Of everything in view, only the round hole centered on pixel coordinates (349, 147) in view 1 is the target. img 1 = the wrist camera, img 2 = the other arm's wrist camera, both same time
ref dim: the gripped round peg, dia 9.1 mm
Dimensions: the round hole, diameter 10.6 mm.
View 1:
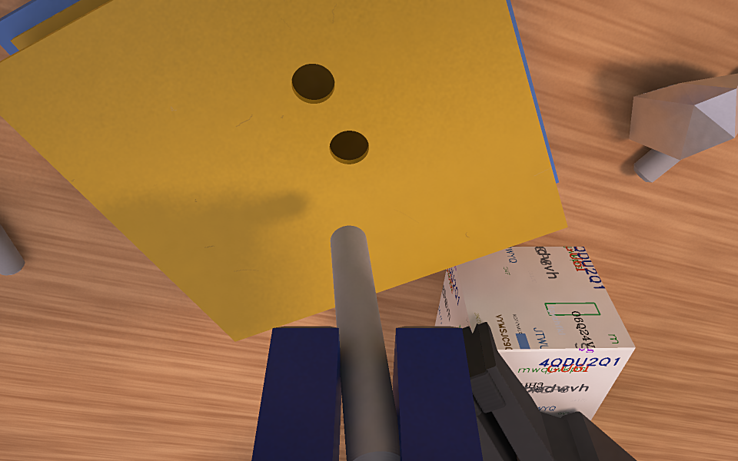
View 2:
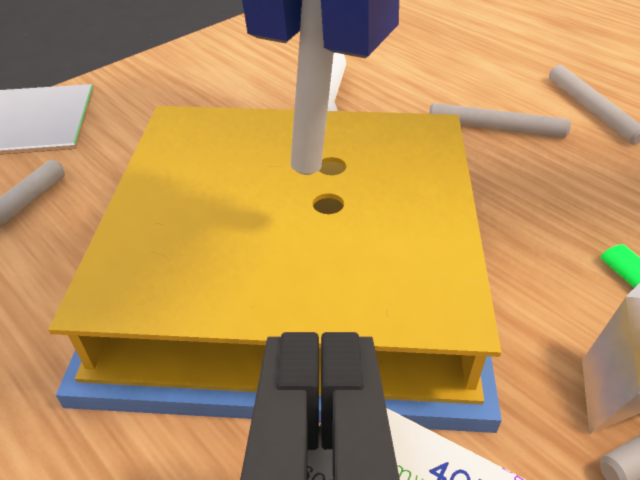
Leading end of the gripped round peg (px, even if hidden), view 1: (348, 237)
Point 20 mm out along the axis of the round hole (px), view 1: (351, 193)
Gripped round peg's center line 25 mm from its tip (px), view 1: (356, 303)
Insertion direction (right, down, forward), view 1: [-0.05, -0.66, 0.75]
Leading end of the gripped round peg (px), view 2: (305, 168)
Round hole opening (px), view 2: (328, 203)
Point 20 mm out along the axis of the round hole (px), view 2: (328, 154)
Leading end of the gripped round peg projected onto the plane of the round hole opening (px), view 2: (307, 224)
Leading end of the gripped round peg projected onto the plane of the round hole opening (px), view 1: (345, 184)
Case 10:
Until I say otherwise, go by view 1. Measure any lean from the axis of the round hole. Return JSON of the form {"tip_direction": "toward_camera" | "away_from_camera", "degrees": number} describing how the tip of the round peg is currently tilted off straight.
{"tip_direction": "away_from_camera", "degrees": 8}
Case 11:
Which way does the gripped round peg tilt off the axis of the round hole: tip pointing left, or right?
Left
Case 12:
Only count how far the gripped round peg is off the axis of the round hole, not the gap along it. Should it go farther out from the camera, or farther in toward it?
Farther in toward the camera, 12.2 mm.
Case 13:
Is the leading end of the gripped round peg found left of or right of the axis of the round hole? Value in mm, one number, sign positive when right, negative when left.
-1.4
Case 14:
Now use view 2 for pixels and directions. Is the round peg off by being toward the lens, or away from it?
Toward the lens, 10.1 mm.
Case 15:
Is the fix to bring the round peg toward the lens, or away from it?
Away from the lens, 10.1 mm.
